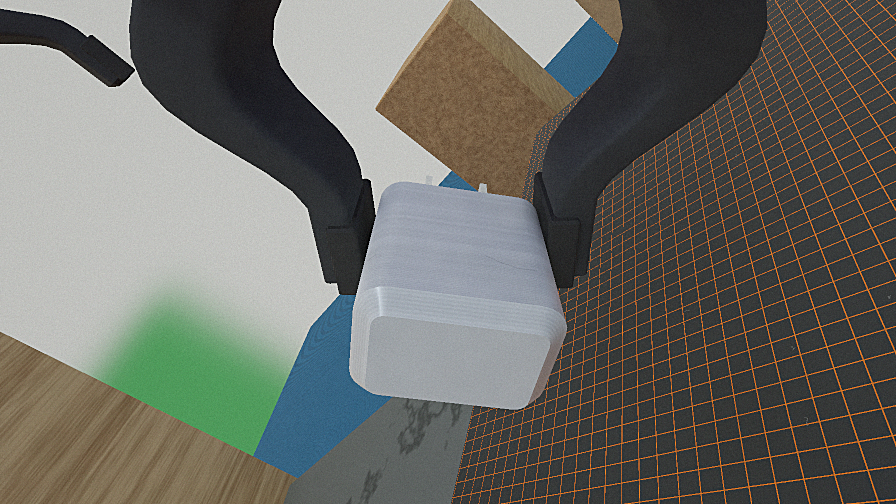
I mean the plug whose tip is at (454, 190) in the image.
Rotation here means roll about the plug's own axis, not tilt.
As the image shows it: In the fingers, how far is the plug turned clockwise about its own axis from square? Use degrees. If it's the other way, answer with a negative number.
11
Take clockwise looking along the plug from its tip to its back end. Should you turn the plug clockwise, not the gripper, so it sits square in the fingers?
Yes
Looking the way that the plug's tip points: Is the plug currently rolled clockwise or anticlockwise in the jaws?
Clockwise
